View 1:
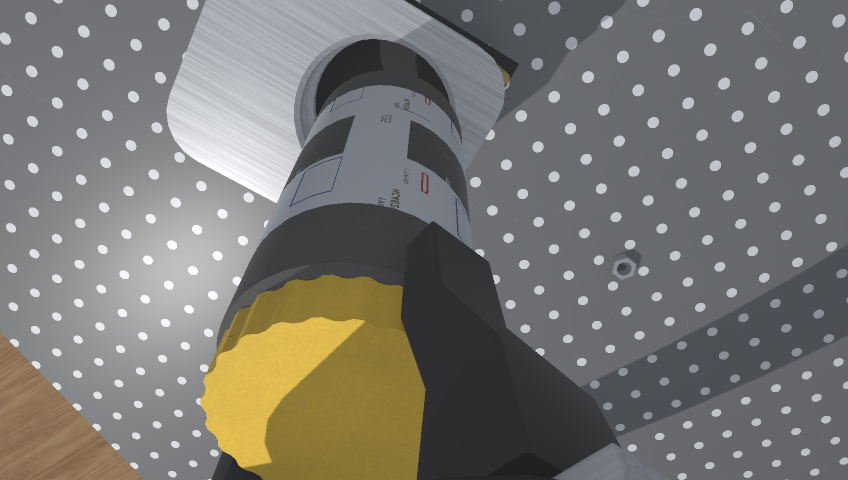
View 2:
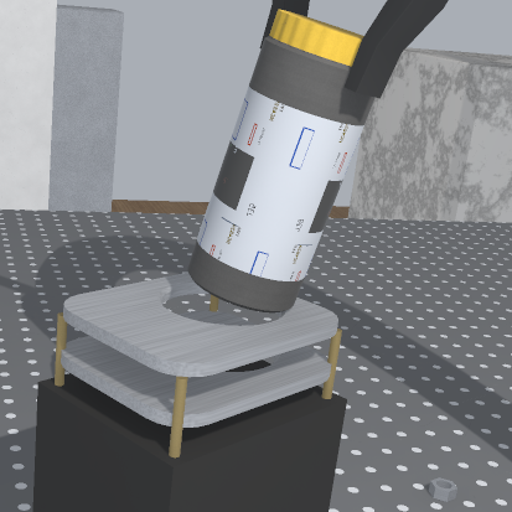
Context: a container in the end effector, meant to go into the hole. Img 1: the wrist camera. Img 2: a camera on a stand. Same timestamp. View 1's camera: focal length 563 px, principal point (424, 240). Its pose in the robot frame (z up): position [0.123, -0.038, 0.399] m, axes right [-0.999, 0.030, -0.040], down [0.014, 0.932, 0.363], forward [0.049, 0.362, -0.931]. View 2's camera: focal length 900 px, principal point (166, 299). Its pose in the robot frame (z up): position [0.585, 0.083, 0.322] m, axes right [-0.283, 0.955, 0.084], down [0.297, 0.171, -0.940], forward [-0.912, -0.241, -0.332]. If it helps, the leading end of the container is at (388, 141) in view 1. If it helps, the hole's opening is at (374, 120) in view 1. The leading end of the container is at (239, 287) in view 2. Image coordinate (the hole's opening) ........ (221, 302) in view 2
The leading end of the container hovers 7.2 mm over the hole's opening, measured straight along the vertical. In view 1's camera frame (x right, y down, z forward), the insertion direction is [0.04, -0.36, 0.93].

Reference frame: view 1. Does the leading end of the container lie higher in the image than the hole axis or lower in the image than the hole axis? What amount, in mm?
lower, 7.2 mm
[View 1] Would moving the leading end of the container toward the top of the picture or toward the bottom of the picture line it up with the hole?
up
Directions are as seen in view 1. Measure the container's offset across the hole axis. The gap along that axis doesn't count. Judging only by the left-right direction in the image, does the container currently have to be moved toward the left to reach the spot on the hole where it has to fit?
Yes
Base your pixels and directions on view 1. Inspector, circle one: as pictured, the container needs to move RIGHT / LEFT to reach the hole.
Left
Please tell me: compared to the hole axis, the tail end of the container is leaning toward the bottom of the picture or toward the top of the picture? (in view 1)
down
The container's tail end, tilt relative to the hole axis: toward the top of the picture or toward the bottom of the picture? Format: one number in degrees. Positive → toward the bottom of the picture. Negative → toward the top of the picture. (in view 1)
13
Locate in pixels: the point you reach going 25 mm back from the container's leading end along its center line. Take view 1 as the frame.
(384, 170)
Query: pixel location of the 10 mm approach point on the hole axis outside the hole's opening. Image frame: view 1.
(371, 124)
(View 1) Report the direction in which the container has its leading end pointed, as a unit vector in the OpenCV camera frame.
[0.02, -0.56, 0.83]
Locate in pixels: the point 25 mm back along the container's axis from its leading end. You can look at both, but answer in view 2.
(255, 244)
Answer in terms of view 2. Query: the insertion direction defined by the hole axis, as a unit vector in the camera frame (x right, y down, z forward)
[-0.08, 0.94, 0.33]
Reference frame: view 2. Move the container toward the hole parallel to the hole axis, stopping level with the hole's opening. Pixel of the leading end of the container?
(238, 301)
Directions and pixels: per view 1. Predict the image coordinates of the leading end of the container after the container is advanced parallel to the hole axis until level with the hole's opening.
(390, 138)
